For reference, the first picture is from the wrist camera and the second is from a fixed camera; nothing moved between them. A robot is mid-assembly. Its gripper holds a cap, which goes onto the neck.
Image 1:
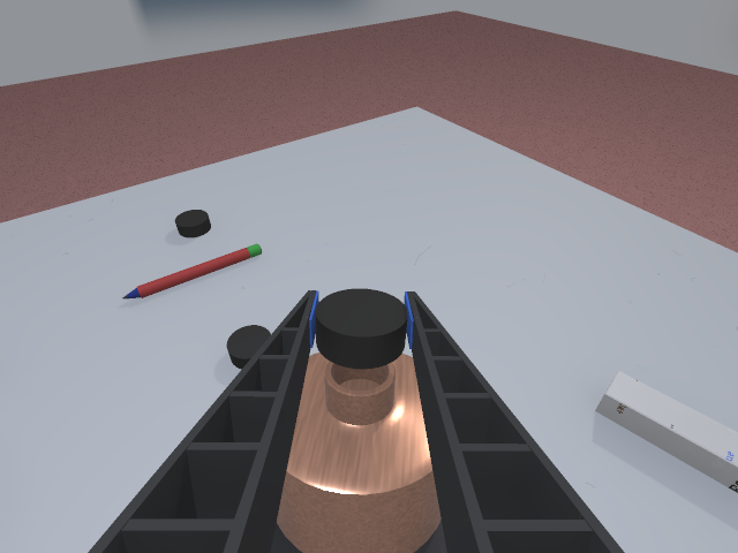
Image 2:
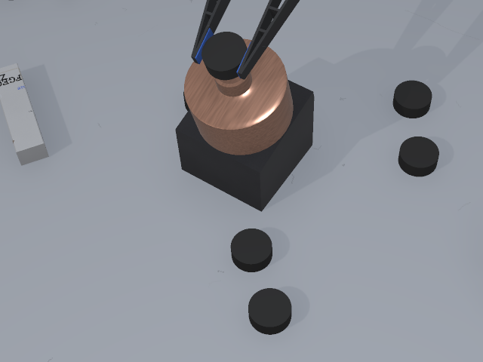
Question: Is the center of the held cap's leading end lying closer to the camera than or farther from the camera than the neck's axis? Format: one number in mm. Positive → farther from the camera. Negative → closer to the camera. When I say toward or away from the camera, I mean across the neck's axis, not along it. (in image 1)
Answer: -0.2

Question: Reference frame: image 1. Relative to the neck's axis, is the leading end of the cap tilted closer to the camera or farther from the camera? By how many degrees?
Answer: 1° closer

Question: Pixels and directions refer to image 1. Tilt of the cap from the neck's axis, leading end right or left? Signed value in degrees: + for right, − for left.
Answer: -1
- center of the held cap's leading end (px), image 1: [360, 341]
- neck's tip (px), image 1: [360, 370]
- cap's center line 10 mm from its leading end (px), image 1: [361, 314]
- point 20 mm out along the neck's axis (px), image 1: [360, 320]
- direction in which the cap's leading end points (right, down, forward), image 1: [-0.04, 0.89, 0.45]
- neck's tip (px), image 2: [230, 70]
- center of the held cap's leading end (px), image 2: [227, 60]
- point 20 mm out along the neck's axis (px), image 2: [225, 54]
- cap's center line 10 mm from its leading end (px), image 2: [224, 52]
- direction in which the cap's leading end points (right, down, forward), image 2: [0.19, 0.39, 0.90]
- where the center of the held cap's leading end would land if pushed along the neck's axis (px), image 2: [230, 70]
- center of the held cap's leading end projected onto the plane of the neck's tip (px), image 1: [360, 370]
